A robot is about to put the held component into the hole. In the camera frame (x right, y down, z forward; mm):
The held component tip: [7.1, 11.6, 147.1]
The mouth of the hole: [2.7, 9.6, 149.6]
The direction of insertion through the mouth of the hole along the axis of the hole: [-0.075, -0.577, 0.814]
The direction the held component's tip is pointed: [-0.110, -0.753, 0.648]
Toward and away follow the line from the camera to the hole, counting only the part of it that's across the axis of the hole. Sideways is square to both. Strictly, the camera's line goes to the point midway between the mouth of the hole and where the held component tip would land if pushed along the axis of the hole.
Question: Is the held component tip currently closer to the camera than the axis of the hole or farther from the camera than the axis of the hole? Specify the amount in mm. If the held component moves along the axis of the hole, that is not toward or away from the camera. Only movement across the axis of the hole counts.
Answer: 0.8 mm farther

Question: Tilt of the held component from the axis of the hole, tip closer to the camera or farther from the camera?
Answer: Closer

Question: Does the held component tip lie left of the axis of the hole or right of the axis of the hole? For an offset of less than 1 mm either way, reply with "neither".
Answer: Right

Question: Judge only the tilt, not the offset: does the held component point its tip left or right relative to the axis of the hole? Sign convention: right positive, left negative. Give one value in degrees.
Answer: 0
